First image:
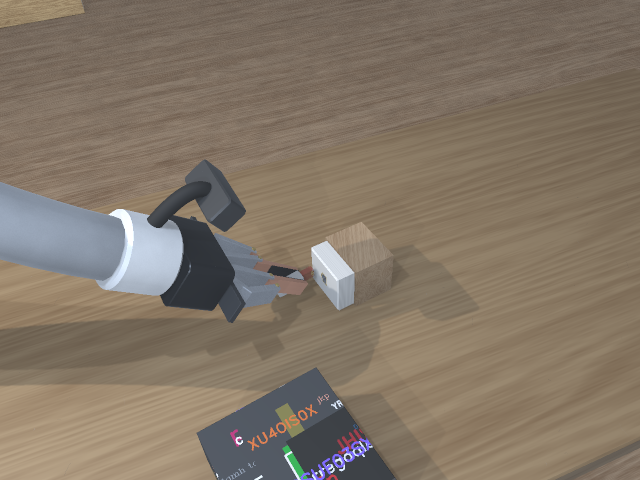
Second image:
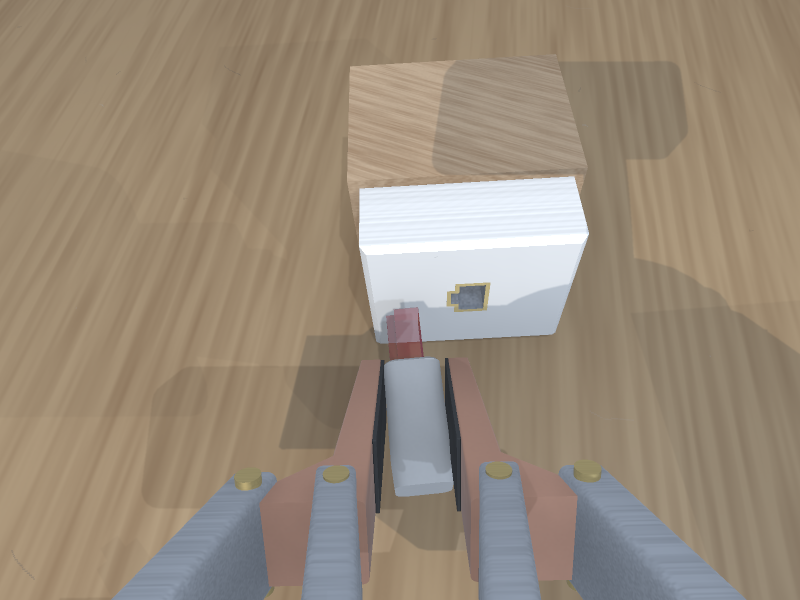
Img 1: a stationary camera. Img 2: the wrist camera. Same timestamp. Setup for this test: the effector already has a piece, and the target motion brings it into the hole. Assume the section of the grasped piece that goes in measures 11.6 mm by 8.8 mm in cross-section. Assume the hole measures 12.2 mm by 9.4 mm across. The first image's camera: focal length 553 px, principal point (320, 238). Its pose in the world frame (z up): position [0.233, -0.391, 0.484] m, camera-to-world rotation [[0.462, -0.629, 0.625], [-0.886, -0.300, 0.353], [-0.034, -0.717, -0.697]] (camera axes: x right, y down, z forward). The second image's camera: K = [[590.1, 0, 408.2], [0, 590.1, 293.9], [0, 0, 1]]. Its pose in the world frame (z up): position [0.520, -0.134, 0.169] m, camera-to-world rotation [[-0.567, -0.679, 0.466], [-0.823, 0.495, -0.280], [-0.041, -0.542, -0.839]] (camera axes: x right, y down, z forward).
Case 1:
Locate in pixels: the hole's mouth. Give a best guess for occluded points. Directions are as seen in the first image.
(324, 279)
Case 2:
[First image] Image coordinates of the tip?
(312, 270)
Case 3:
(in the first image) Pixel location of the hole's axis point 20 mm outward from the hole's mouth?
(308, 286)
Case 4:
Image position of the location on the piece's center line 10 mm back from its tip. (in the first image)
(305, 275)
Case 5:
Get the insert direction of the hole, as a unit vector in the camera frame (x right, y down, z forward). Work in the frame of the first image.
[0.86, -0.37, 0.34]
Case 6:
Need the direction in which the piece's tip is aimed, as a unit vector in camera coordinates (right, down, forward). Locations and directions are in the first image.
[0.83, -0.45, 0.33]
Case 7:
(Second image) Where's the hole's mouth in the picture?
(471, 297)
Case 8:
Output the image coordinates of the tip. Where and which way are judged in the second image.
(406, 317)
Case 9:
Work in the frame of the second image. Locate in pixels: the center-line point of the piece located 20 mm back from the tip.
(413, 385)
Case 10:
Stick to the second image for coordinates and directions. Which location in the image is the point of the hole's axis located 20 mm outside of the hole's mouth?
(479, 362)
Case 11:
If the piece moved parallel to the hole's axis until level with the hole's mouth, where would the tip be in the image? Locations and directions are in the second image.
(405, 303)
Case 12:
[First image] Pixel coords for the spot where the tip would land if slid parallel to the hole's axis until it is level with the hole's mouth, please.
(316, 269)
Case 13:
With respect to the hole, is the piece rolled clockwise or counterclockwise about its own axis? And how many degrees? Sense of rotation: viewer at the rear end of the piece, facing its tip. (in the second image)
Clockwise, 1°
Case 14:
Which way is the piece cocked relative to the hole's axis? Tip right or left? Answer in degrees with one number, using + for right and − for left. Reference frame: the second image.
-3
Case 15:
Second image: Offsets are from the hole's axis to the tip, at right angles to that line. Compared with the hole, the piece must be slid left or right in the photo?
Right
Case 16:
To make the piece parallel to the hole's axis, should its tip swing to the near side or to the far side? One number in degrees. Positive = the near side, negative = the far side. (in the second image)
-4
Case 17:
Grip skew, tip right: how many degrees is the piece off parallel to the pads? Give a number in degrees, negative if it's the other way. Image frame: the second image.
-4
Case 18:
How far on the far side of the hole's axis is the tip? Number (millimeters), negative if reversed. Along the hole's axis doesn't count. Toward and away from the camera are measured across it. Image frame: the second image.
0.3
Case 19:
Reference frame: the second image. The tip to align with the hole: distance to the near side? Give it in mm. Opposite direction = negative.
0.3
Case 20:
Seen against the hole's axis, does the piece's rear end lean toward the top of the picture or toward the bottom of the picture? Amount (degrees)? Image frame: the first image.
Down, 5°
